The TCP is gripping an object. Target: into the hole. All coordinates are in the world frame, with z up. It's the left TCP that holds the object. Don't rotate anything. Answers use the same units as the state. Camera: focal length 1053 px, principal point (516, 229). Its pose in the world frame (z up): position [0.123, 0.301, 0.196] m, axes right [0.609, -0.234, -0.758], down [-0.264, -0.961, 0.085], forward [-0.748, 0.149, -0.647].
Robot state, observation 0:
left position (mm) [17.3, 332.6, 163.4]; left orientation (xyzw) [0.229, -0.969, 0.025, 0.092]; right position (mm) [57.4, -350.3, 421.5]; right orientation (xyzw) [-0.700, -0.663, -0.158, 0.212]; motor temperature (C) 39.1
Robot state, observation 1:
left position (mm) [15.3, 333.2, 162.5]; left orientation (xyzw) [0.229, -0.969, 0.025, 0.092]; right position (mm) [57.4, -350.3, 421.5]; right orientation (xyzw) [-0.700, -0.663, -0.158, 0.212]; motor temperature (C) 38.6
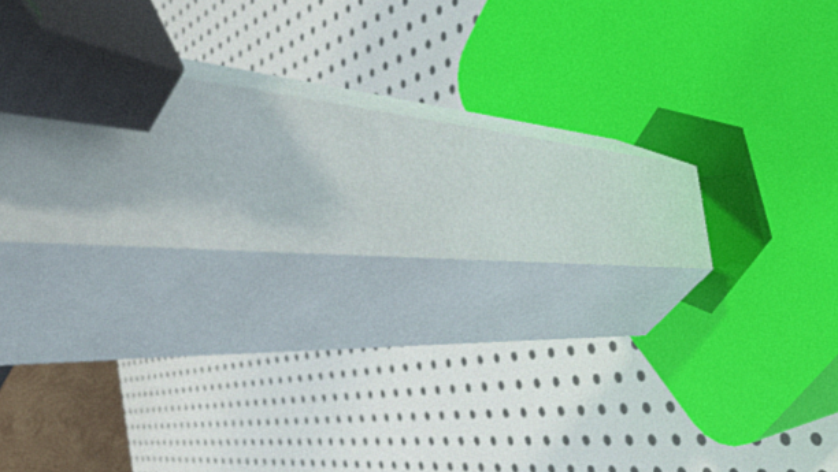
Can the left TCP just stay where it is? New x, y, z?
[15.3, 333.2, 162.5]

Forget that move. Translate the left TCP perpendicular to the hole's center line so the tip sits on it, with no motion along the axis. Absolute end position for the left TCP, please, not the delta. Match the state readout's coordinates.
[13.2, 337.3, 162.5]
